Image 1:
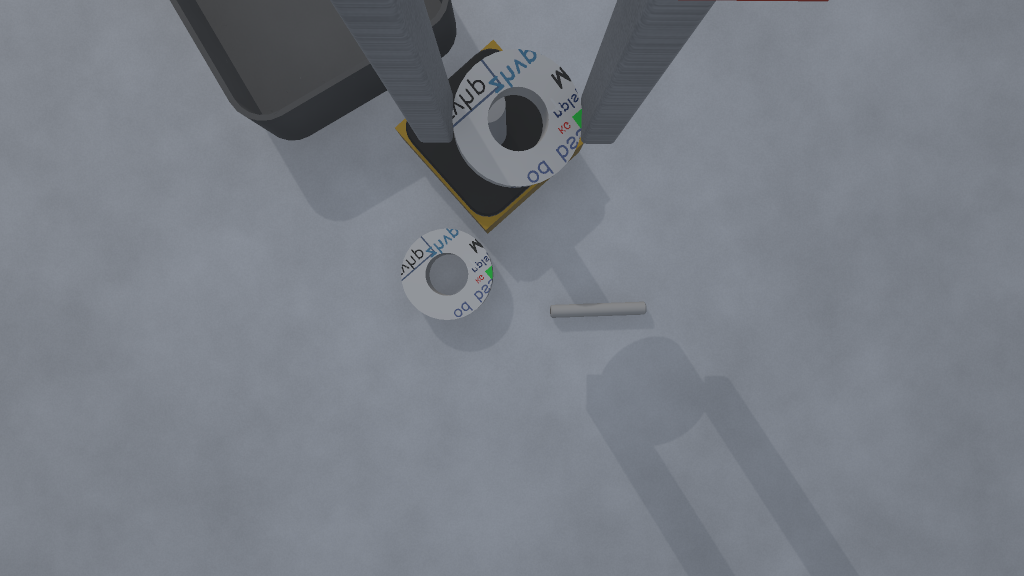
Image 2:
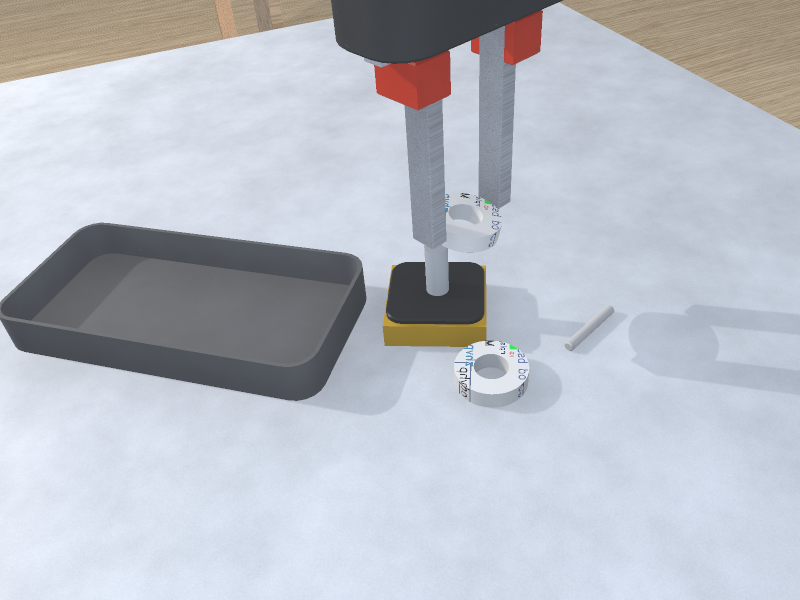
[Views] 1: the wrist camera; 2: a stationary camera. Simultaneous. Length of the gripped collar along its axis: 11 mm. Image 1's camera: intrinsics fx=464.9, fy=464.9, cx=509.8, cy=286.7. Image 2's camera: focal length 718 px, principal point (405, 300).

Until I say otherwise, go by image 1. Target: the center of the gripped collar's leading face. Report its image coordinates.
(514, 125)
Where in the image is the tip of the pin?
(486, 104)
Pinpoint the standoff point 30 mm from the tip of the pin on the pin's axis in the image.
(481, 66)
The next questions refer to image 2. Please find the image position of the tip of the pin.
(435, 246)
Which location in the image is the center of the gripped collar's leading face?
(462, 229)
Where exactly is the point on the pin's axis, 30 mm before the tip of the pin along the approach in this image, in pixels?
(434, 203)
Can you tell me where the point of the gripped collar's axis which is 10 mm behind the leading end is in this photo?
(465, 215)
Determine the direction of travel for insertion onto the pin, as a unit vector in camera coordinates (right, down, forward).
[0.06, 0.76, 0.64]
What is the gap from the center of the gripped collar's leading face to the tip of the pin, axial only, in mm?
11.8
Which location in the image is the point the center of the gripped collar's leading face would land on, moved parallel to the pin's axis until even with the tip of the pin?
(462, 246)
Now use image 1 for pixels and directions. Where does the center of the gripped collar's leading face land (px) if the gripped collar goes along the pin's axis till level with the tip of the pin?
(514, 136)
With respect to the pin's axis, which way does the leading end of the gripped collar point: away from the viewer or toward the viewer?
away
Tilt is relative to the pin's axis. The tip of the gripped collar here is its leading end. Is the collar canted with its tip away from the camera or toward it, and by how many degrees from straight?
Tip away from the camera, 10°
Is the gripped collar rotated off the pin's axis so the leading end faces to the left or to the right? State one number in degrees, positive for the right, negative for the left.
-6
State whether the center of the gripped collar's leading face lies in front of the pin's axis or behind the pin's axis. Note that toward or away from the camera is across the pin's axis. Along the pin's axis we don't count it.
in front
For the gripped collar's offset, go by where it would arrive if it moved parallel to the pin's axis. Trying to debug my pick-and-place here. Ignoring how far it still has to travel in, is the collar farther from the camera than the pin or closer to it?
Closer
